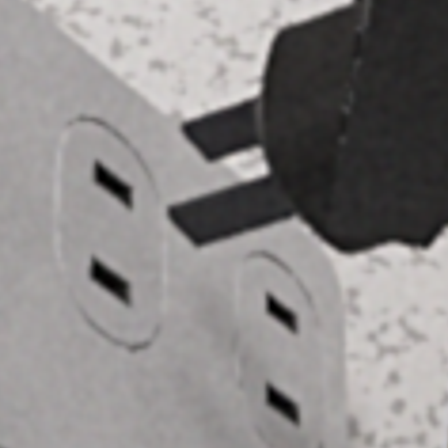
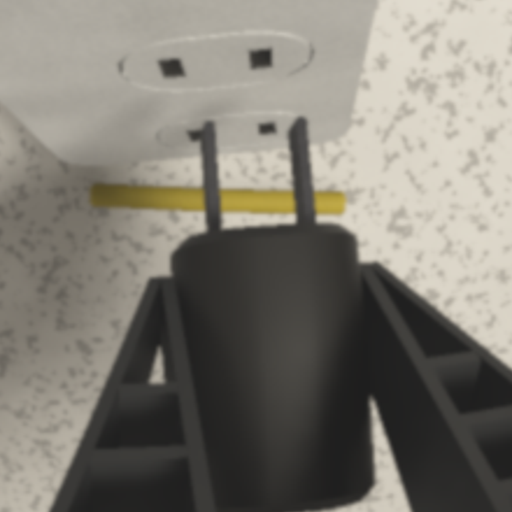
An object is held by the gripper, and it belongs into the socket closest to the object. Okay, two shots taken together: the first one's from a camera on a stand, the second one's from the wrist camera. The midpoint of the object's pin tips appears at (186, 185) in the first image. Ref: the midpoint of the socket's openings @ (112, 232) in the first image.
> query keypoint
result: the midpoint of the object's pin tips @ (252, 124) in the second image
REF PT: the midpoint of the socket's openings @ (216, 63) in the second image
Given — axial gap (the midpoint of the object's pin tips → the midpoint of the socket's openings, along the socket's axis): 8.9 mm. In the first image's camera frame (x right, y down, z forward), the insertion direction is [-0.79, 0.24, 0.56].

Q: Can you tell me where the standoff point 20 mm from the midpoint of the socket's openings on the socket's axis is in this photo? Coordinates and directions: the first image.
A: (262, 184)
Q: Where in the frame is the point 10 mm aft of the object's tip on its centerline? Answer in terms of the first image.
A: (261, 160)
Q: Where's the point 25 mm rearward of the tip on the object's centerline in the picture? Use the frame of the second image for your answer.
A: (266, 303)
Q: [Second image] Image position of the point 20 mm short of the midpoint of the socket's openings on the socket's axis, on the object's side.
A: (226, 203)
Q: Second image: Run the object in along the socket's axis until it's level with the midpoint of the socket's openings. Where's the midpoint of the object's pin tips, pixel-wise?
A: (246, 64)
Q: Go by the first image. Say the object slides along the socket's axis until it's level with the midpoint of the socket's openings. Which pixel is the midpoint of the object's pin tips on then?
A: (121, 207)
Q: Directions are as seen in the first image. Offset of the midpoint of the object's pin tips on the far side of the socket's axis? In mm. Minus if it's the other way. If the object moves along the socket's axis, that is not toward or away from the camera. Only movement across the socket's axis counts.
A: 3.8
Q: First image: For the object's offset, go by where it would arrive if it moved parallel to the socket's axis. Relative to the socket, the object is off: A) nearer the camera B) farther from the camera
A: B
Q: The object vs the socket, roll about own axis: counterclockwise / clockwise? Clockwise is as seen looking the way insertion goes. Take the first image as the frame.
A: Clockwise
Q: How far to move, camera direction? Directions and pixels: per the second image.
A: 1.5 mm toward the camera.
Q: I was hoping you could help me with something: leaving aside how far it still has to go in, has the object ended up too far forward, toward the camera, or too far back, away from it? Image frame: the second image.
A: back
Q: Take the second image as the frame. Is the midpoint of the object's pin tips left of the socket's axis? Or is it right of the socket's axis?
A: Right
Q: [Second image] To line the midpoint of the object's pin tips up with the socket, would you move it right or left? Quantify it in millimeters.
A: 4.3 mm left
